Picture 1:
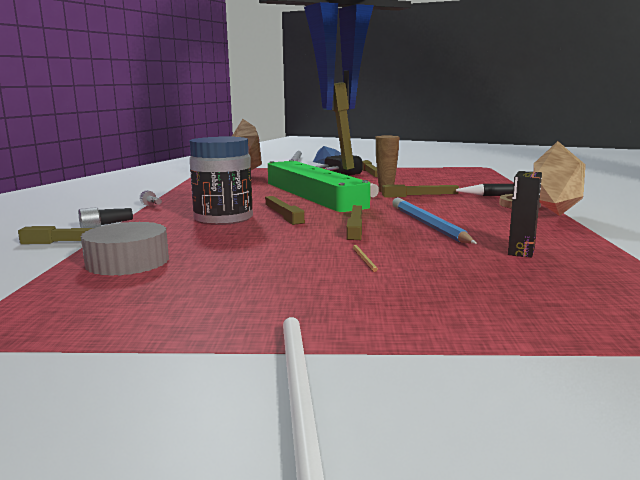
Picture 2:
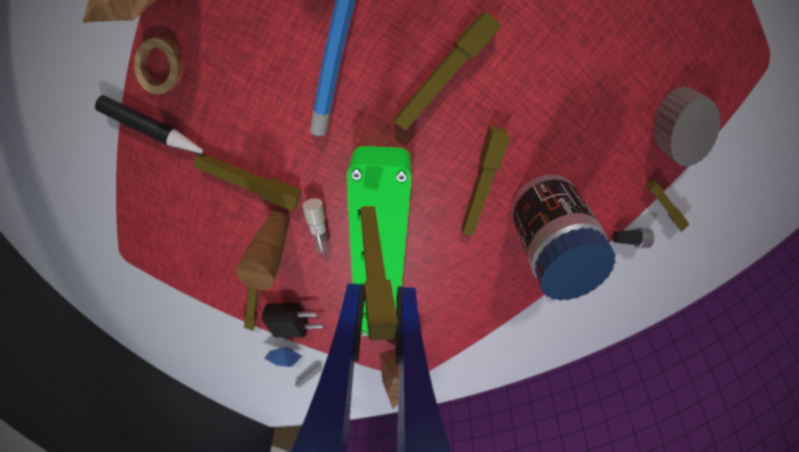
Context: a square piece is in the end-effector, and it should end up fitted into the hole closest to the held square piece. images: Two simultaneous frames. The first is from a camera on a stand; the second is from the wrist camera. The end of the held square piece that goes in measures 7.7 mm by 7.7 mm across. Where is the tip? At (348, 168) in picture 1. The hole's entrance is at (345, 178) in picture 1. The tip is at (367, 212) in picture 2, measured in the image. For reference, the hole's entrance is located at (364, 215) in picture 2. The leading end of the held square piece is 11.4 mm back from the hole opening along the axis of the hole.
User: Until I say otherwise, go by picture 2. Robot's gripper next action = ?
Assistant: Swing the square piece's rear end 9° left, pivoting on its tip. Move the square piece 1.6 mm left and 11.4 mm away from the camera. Then push it straight in.
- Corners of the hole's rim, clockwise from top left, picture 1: (339, 178), (346, 177), (351, 178), (343, 179)
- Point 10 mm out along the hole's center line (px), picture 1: (345, 167)
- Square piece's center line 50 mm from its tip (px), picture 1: (341, 113)
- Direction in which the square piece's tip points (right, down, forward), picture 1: [0.15, 0.93, 0.34]
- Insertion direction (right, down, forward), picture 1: [0.01, 0.96, 0.27]
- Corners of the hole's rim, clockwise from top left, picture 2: (357, 209), (371, 209), (371, 221), (357, 220)
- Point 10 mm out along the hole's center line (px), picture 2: (362, 225)
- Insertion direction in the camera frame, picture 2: [0.01, -0.63, 0.78]
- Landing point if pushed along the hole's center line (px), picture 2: (369, 200)
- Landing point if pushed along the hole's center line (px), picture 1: (348, 180)
